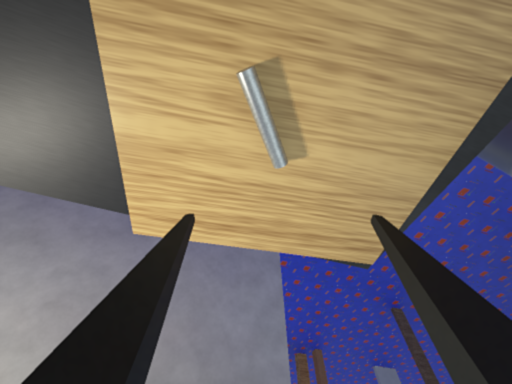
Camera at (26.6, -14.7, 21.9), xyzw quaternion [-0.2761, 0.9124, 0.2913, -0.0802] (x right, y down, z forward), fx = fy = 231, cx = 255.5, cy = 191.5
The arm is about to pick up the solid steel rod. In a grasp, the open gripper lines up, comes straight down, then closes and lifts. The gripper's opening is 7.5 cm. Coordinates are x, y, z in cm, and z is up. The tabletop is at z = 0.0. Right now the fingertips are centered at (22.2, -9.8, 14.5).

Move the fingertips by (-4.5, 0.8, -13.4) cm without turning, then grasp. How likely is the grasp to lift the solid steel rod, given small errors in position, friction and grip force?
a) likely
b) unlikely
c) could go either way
b
